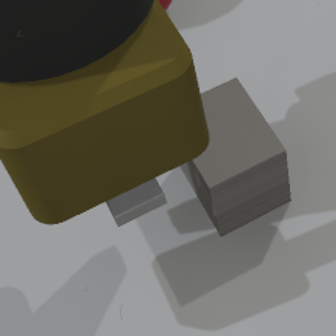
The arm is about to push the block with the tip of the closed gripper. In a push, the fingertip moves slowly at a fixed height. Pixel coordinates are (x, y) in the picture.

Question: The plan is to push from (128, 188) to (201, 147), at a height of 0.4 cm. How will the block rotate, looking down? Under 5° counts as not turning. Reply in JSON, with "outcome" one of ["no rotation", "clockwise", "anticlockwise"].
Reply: {"outcome": "clockwise"}

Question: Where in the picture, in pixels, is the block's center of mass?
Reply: (228, 156)
